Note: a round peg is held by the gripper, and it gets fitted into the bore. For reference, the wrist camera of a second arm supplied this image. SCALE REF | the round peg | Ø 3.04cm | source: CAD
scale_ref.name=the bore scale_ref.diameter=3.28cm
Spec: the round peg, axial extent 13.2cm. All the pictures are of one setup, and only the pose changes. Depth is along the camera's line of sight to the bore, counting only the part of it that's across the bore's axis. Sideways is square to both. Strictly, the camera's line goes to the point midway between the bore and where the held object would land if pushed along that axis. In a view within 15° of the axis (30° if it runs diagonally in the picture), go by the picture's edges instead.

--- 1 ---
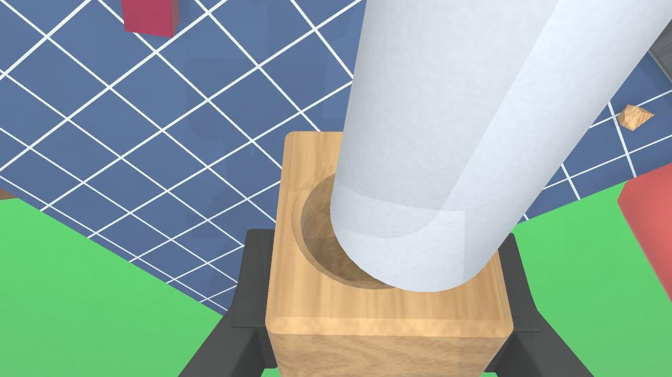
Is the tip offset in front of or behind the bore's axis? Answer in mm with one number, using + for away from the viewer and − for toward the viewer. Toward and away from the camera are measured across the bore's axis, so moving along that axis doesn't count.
-11.2
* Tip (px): (413, 214)
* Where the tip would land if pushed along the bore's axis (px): (402, 264)
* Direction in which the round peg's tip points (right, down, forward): [-0.11, 0.59, 0.80]
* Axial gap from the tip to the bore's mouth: 18.5 mm

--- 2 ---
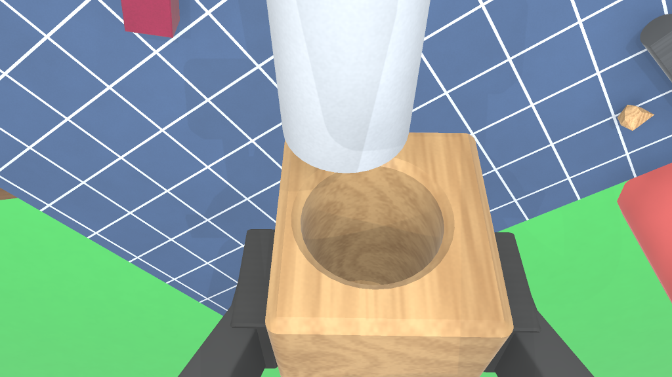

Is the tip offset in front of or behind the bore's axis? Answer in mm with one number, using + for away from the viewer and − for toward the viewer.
21.2
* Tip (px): (345, 124)
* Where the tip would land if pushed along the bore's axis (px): (345, 144)
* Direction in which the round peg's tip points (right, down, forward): [0.00, 0.61, 0.79]
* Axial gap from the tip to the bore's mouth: 7.2 mm

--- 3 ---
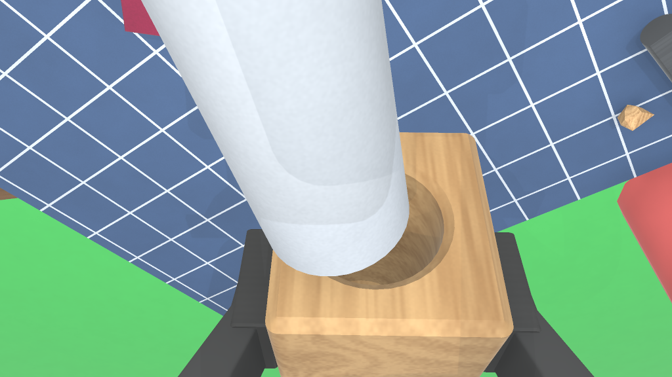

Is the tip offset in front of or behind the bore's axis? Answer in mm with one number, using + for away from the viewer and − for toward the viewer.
-4.7
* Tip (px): (336, 212)
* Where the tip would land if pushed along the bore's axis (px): (336, 230)
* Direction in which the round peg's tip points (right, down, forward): [0.19, 0.63, 0.75]
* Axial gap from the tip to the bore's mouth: 7.0 mm

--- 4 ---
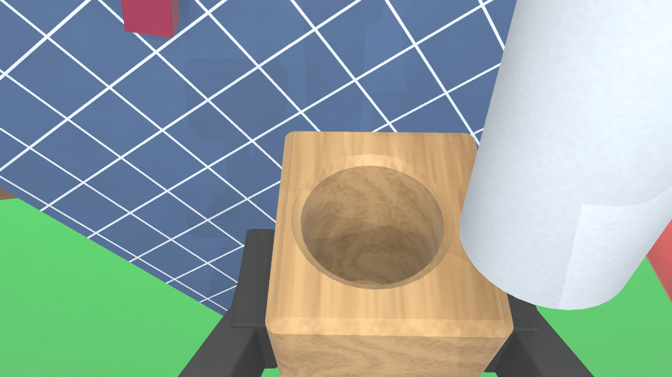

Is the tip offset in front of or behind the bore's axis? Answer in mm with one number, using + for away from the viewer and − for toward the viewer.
-2.5
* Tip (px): (542, 238)
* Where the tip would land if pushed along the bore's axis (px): (520, 274)
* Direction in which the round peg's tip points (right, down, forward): [0.00, 0.71, 0.70]
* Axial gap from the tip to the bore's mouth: 14.1 mm

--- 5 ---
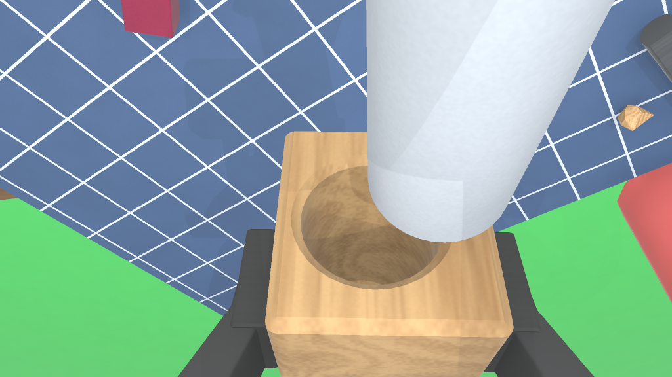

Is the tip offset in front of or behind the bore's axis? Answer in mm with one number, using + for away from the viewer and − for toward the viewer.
6.5
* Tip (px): (438, 177)
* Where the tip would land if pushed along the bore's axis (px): (432, 202)
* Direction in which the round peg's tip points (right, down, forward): [0.06, 0.49, 0.87]
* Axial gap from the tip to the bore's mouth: 9.3 mm

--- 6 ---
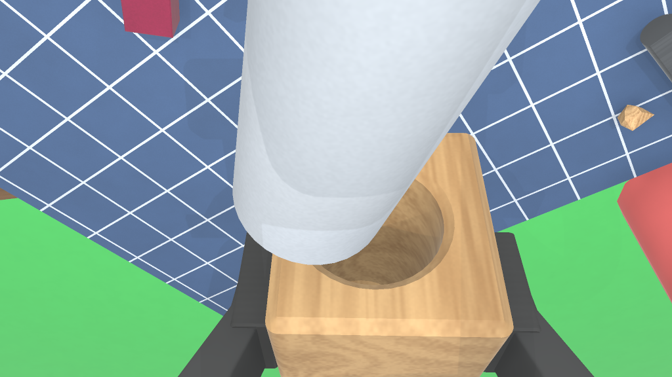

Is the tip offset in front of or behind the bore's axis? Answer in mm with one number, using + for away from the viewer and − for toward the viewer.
-4.7
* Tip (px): (311, 192)
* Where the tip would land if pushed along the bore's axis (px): (313, 232)
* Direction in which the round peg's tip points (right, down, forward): [-0.21, 0.48, 0.85]
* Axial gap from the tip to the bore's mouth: 14.6 mm

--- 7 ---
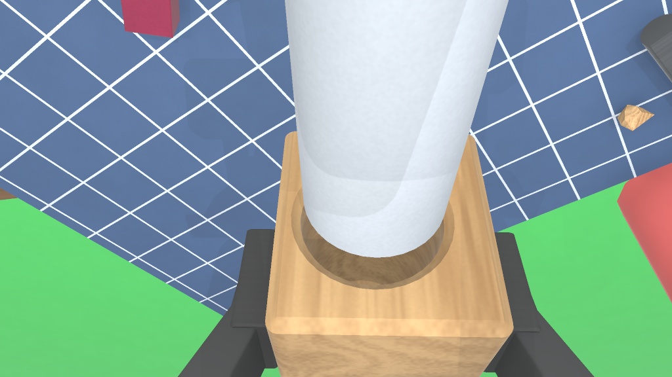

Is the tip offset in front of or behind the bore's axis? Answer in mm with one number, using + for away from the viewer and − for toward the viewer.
0.0
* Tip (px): (374, 195)
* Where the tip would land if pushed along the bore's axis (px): (372, 215)
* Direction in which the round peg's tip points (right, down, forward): [0.00, 0.61, 0.79]
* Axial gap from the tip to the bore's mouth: 7.5 mm

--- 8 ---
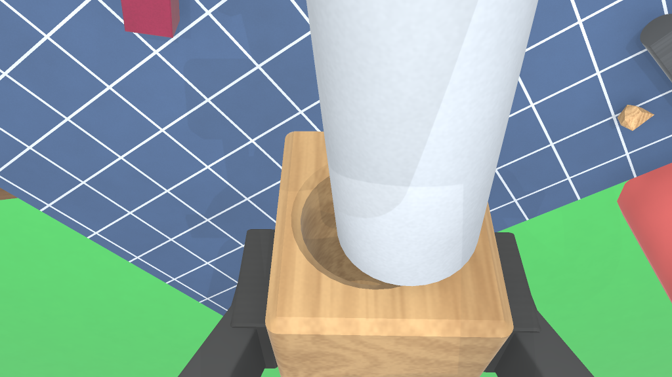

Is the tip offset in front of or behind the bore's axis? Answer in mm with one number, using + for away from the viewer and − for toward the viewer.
-2.8
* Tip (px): (406, 223)
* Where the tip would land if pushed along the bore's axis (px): (405, 230)
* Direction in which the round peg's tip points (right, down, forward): [0.08, 0.64, 0.77]
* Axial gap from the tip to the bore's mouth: 2.8 mm
